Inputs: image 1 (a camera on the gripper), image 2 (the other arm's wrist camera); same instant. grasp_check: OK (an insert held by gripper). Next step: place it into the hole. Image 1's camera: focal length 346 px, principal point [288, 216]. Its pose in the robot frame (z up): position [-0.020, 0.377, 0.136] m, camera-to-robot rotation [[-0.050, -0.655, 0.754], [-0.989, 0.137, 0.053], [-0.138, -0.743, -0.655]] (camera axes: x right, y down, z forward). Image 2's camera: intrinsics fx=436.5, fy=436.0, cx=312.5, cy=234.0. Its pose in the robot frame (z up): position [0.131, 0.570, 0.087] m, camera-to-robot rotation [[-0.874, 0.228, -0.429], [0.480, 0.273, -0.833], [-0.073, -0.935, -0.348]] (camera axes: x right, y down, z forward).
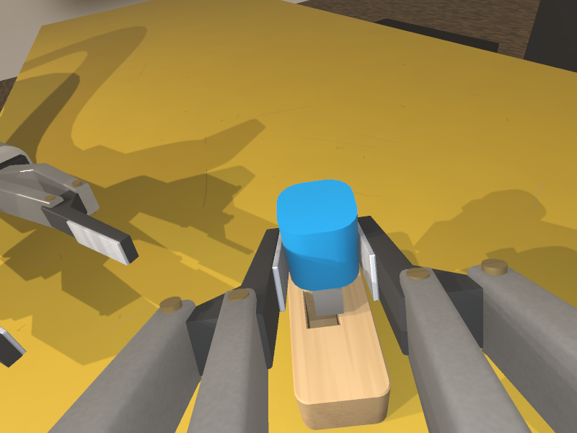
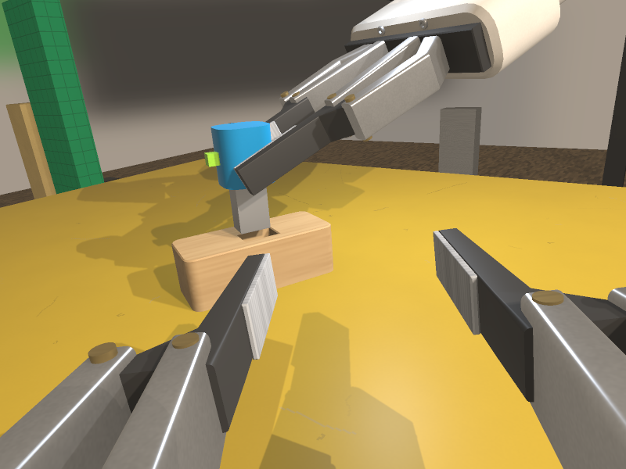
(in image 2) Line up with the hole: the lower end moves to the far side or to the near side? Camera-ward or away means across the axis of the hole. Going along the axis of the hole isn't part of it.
near side

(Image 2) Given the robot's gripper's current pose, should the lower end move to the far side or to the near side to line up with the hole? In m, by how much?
0.0026 m to the near side

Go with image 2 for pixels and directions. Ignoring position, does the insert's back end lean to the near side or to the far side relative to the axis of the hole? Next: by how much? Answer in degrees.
1 degree to the near side

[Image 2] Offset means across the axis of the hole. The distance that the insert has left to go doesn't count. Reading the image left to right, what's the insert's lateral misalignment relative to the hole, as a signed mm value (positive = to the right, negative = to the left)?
-2.3 mm

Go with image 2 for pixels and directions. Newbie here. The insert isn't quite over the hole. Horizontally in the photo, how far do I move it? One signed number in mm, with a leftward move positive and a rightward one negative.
-2.3 mm
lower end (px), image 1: [328, 299]
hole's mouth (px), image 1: [321, 306]
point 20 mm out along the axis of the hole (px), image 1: [317, 275]
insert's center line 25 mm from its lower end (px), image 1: [322, 258]
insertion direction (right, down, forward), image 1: [0.14, 0.74, 0.65]
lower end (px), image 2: [252, 228]
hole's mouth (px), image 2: [257, 233]
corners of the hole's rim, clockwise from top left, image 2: [236, 234], [268, 226], [279, 233], [245, 241]
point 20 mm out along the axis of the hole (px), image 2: [252, 194]
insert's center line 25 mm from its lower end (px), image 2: [246, 179]
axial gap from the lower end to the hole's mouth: 0.0025 m
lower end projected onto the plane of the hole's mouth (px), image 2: [252, 232]
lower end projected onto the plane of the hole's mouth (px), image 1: [328, 302]
